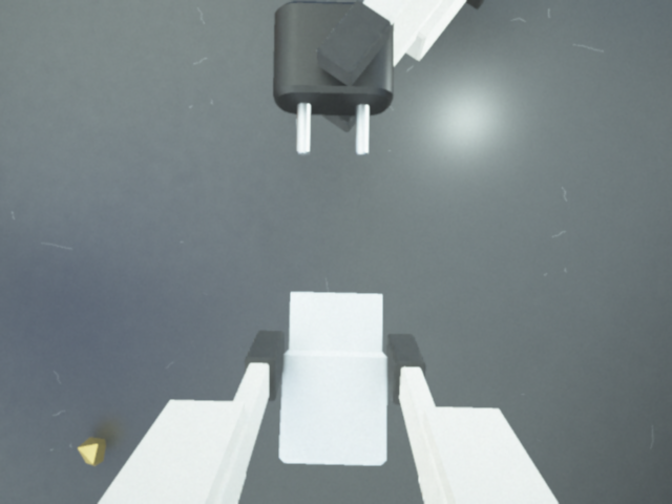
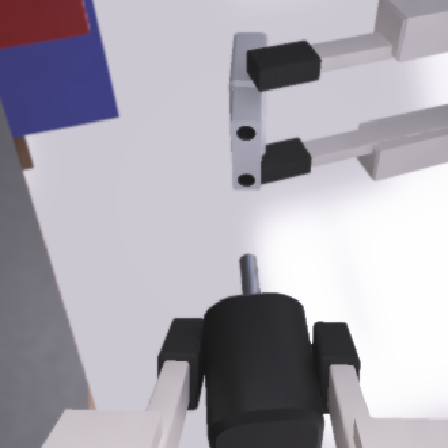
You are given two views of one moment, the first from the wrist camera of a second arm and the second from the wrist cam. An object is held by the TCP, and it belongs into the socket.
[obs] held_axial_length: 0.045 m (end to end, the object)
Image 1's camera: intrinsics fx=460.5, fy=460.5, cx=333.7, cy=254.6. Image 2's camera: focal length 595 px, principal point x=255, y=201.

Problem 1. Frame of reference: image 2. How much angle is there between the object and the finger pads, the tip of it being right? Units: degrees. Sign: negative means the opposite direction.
-7

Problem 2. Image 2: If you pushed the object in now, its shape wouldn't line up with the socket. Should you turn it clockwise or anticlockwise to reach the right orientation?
Turn it clockwise.

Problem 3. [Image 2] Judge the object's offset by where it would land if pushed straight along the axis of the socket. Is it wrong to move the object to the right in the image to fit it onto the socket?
Yes

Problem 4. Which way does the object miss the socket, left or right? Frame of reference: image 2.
right

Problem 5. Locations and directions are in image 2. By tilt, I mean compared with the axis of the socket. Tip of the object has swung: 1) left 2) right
1

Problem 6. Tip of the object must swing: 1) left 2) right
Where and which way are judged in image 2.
2

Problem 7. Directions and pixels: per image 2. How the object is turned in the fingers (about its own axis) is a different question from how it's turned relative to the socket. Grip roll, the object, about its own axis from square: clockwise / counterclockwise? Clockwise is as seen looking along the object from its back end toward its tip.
Counterclockwise

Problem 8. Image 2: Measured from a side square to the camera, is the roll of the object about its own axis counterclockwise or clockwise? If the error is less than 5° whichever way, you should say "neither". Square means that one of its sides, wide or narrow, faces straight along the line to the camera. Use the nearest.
neither

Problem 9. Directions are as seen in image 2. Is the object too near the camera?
No

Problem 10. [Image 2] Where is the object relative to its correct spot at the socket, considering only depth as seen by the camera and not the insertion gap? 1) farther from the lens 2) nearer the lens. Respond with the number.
1

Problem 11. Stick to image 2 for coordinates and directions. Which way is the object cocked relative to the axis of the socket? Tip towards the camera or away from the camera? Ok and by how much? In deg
0°
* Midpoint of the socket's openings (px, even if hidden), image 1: x=336, y=294
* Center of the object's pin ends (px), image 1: x=332, y=154
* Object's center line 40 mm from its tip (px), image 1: x=334, y=33
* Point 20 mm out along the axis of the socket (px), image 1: x=338, y=231
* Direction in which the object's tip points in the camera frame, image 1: [-0.01, 1.00, -0.04]
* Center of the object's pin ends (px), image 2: x=249, y=281
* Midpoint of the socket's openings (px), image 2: x=246, y=157
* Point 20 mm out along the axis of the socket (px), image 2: x=243, y=204
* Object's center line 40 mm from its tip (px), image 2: x=265, y=435
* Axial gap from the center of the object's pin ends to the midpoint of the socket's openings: 45.1 mm
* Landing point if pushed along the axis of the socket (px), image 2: x=253, y=163
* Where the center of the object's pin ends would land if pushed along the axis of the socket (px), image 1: x=328, y=293

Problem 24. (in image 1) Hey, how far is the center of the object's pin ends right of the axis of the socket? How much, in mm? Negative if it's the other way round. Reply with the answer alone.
-2.5

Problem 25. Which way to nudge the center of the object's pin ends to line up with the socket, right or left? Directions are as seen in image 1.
Right
